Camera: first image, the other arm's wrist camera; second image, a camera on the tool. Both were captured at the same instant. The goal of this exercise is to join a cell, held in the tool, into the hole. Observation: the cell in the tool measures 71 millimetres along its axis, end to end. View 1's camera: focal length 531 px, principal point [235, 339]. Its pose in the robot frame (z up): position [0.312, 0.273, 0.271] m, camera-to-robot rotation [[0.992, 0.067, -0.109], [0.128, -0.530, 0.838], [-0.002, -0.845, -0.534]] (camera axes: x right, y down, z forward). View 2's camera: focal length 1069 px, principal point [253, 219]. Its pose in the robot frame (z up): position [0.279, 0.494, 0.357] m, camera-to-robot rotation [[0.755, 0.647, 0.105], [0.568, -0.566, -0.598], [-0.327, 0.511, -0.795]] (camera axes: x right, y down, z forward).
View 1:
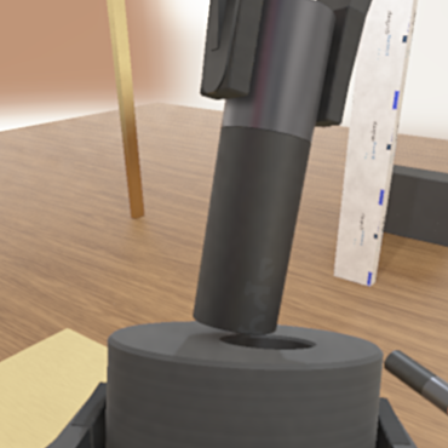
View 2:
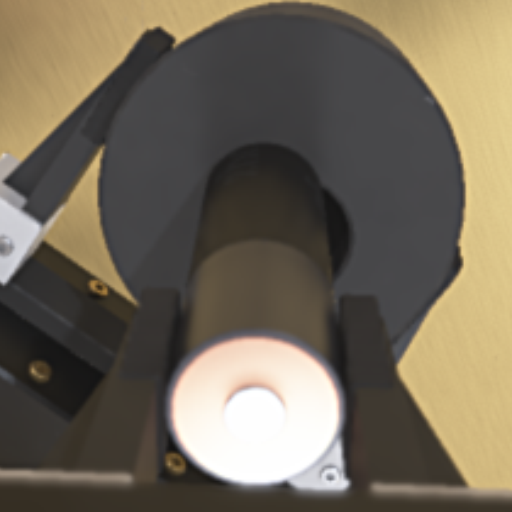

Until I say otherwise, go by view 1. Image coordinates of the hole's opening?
[267, 341]
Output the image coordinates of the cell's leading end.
[234, 323]
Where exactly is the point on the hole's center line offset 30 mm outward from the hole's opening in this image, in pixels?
[275, 213]
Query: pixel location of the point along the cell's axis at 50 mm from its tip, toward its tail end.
[270, 108]
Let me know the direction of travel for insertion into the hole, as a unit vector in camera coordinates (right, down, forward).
[-0.05, 0.99, 0.15]
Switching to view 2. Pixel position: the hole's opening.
[289, 237]
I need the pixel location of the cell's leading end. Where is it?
[263, 198]
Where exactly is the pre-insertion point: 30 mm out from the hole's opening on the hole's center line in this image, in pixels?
[282, 287]
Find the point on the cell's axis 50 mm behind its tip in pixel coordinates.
[258, 330]
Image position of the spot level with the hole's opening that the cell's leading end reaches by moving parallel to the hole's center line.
[264, 194]
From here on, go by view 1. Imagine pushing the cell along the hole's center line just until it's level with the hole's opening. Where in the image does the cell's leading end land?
[233, 337]
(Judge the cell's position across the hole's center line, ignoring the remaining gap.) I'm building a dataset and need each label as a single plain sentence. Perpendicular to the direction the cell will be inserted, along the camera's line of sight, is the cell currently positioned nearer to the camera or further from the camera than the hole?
It is positioned further from the camera.
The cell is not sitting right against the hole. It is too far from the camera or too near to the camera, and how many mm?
Too far from the camera, by 3.7 mm.
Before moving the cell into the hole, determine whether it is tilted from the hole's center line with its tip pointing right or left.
Left
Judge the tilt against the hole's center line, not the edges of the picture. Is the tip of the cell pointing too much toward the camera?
No
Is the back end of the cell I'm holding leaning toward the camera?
Yes.
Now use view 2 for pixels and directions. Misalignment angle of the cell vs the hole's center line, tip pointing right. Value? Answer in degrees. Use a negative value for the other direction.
-3
